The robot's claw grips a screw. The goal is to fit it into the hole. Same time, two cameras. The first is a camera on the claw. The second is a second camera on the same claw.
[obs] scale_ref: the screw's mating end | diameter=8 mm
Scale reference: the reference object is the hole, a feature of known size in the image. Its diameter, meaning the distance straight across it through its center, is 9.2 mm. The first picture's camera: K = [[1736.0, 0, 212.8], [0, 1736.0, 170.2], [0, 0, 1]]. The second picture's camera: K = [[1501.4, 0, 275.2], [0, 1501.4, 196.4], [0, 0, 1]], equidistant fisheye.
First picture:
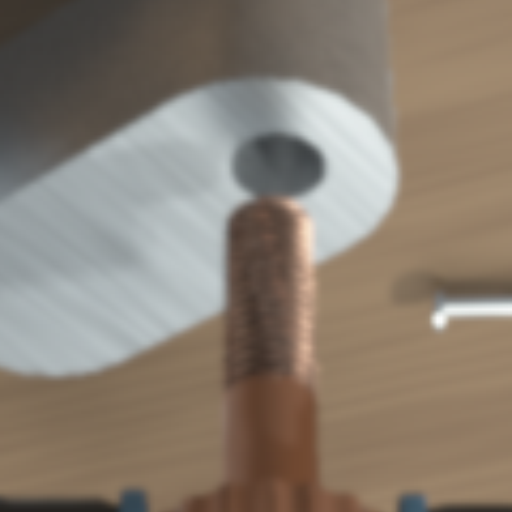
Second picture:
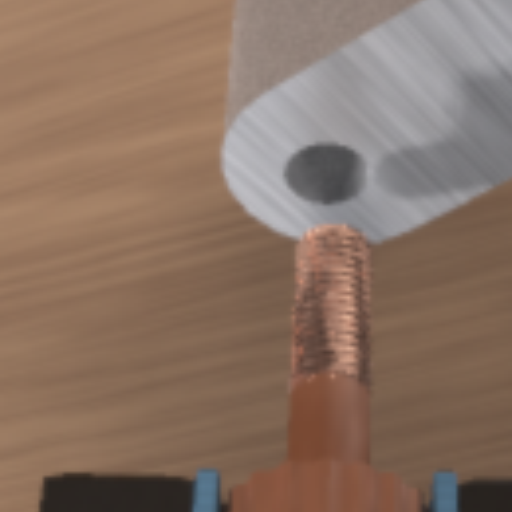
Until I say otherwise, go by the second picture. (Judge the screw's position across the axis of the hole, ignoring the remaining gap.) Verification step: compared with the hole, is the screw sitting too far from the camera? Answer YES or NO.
YES
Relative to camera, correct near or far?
Near
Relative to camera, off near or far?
Far
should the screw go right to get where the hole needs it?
no
